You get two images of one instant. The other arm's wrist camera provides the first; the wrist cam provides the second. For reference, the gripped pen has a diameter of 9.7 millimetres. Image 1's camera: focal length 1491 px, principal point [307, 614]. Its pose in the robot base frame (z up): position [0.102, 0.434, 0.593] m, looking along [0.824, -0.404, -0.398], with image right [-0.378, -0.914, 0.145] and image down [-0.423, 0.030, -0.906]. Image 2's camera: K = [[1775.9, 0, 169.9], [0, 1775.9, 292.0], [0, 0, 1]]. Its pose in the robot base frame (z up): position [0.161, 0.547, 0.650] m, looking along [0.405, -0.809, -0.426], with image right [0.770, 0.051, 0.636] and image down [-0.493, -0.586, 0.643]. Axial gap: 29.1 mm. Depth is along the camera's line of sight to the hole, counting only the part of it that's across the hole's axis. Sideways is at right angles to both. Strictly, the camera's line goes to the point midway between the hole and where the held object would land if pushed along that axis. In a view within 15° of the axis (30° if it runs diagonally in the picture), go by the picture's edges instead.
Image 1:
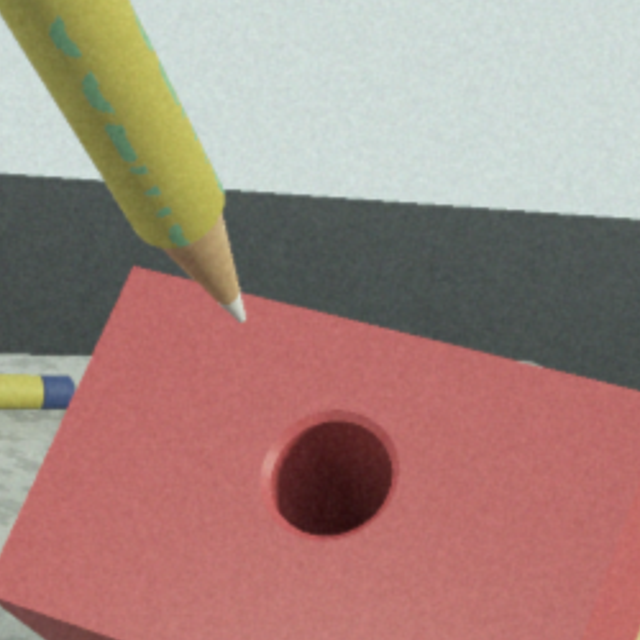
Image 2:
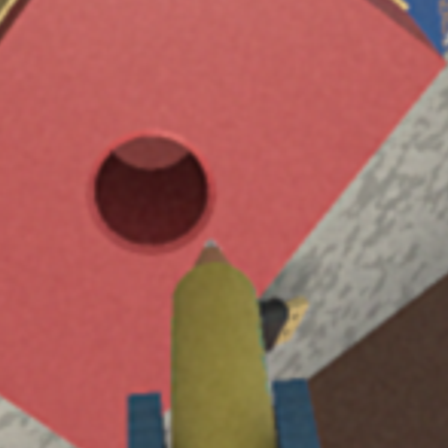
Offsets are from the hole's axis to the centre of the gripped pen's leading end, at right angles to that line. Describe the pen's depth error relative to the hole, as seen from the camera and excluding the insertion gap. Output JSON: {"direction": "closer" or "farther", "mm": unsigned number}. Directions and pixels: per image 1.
{"direction": "farther", "mm": 7.5}
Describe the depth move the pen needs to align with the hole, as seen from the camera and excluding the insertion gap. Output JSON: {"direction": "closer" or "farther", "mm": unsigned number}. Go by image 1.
{"direction": "closer", "mm": 7.5}
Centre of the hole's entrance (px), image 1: [329, 474]
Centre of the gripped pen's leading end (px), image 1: [241, 318]
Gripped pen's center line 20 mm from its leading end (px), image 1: [186, 221]
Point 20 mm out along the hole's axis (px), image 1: [290, 405]
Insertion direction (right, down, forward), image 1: [0.24, 0.32, 0.92]
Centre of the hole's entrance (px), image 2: [151, 193]
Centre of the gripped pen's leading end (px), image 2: [210, 243]
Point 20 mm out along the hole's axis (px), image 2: [151, 234]
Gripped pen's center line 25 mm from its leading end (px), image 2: [214, 309]
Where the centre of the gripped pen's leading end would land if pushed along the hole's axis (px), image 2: [203, 181]
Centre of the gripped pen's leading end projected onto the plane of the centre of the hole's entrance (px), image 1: [303, 430]
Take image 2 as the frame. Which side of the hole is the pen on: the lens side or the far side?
the lens side
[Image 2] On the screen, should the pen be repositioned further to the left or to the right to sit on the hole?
It should be repositioned further to the left.
